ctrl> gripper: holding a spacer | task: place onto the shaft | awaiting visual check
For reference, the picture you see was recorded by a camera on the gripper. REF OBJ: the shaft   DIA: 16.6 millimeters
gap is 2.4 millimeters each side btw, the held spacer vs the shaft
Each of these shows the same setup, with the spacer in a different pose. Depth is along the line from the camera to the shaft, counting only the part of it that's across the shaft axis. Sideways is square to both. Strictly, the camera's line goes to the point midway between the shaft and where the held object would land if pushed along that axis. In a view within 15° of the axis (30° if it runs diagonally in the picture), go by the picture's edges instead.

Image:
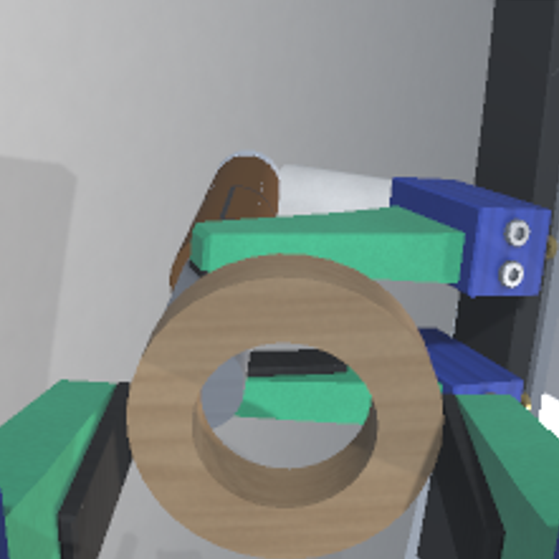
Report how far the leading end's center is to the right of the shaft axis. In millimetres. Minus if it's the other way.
13
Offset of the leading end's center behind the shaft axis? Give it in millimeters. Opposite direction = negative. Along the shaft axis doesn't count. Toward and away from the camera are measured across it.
-12
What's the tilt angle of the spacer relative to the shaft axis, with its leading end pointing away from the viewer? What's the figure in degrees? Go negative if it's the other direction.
0
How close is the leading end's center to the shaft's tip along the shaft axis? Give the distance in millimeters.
25 mm

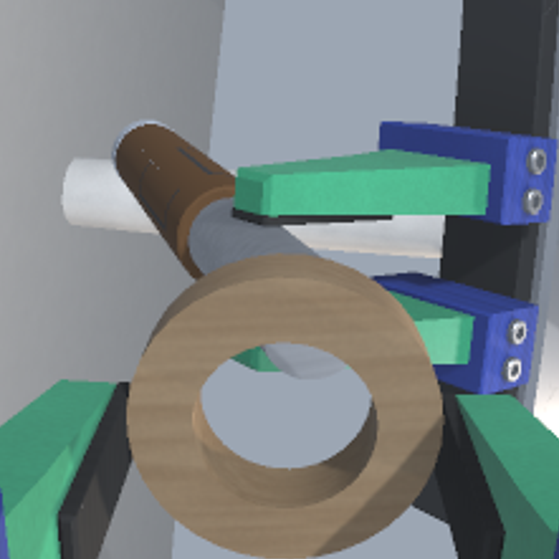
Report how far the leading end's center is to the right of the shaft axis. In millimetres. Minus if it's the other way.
-10
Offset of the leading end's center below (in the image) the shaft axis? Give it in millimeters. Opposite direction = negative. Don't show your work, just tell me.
2
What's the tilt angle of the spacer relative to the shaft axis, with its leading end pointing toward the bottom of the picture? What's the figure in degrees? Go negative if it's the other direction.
0
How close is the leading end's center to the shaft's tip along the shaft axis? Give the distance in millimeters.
17 mm

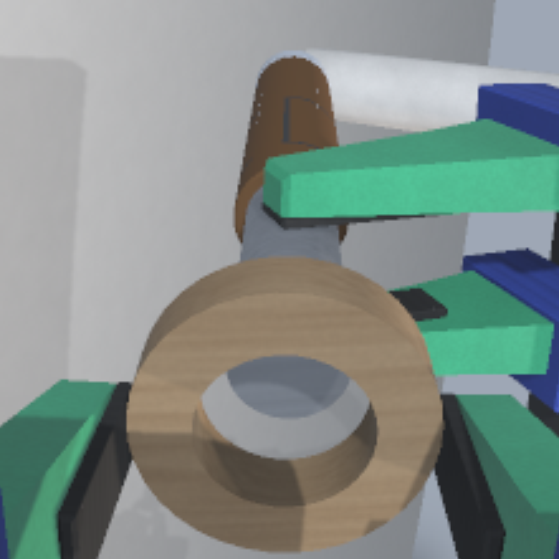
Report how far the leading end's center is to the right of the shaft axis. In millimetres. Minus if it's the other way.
0
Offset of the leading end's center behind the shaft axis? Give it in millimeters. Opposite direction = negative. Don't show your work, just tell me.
0
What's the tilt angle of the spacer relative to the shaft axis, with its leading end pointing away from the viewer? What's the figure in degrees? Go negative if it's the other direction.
0
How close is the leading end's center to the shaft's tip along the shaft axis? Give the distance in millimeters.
6 mm

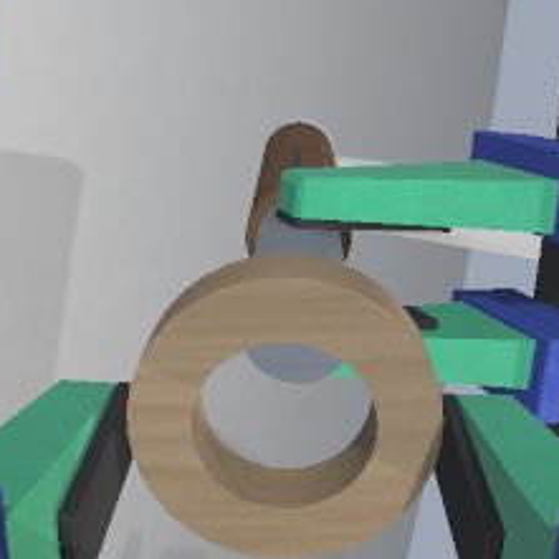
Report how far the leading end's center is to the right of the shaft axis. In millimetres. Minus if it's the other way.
-1
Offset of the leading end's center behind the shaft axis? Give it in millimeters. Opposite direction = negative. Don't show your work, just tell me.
1
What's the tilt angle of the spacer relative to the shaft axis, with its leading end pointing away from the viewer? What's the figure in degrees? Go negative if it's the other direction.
0
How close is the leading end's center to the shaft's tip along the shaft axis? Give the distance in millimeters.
19 mm

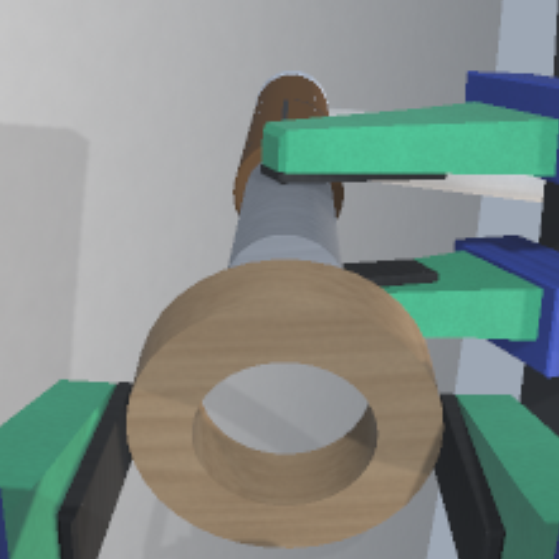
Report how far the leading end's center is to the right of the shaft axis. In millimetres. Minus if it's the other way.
0
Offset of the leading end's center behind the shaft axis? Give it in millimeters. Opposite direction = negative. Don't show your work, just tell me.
7
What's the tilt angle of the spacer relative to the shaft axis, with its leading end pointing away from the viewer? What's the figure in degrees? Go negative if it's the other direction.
-9
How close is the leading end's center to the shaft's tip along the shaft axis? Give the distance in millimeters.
14 mm

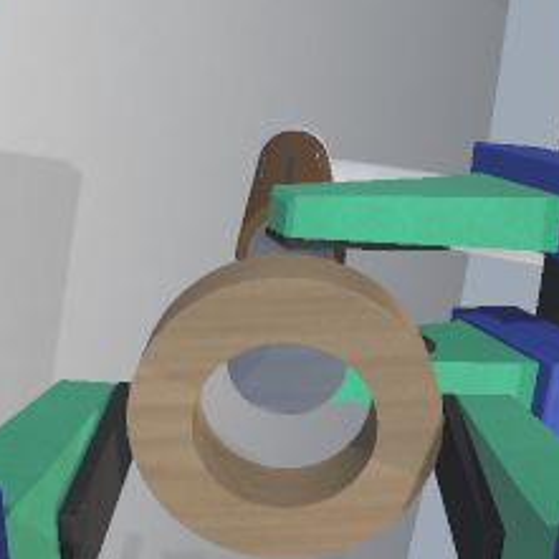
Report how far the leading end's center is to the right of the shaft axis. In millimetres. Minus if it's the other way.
0
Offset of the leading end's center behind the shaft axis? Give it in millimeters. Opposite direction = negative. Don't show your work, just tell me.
0
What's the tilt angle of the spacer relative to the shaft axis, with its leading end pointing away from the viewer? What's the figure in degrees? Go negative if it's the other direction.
0
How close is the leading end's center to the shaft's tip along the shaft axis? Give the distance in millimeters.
11 mm

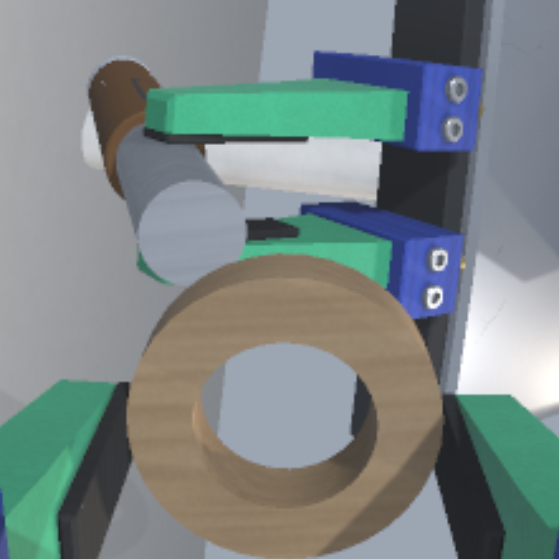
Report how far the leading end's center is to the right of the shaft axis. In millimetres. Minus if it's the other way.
1
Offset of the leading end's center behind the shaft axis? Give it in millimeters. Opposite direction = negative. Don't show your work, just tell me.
14
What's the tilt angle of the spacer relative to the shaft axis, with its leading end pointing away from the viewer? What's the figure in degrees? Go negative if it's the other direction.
9
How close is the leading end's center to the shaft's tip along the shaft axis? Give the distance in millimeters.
31 mm

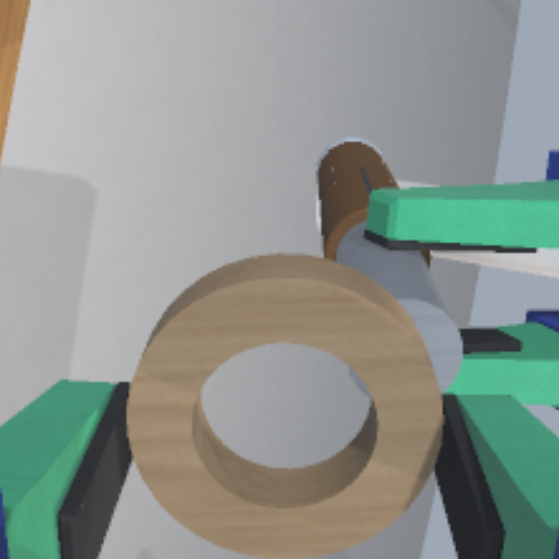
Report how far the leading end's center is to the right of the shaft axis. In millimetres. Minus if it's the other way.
-16
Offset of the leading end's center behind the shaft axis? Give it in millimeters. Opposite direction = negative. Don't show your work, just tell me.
-3
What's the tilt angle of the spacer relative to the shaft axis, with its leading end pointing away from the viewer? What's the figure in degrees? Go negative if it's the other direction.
-1
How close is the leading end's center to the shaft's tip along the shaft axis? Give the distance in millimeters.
15 mm
